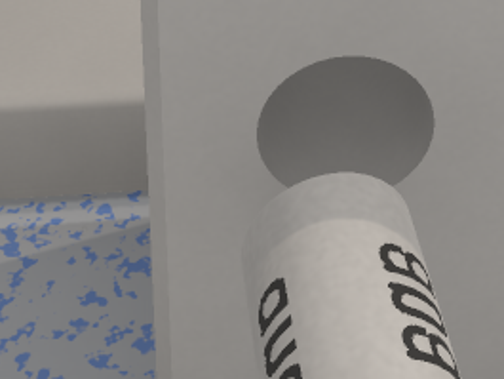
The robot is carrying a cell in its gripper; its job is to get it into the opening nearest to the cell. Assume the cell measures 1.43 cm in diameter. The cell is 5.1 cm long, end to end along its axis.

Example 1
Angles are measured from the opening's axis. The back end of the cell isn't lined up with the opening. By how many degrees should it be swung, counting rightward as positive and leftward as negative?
-8°
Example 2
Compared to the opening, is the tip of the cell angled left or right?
Left.
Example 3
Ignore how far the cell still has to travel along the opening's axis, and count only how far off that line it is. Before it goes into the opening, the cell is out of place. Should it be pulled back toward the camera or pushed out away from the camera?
Pulled back
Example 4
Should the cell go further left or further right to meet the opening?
right
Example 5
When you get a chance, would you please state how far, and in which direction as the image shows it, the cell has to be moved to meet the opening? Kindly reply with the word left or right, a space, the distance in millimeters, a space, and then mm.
right 2.2 mm
